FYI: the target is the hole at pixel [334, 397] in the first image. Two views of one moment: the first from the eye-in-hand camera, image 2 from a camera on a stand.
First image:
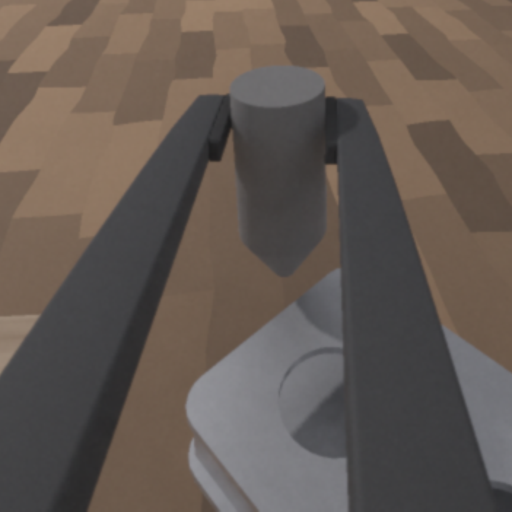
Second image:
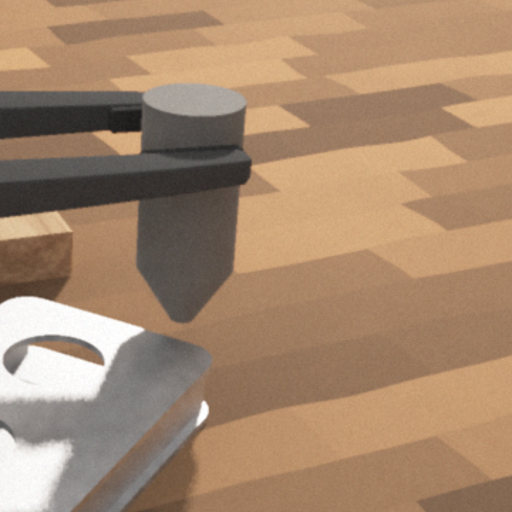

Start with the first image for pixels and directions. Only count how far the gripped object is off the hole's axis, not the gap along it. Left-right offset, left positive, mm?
11.1 mm
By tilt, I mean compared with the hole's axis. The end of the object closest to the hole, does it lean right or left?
It leans right.
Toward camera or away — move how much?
30.9 mm toward the camera.
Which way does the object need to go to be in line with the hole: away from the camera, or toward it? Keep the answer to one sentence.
It needs to go toward the camera.
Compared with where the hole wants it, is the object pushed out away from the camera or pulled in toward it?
Pushed out
